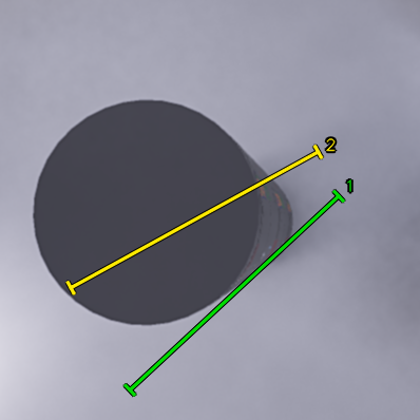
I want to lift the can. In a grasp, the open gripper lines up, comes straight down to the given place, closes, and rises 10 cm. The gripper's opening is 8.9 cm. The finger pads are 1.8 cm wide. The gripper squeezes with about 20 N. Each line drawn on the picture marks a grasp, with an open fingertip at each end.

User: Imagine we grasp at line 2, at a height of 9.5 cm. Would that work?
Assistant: Yes
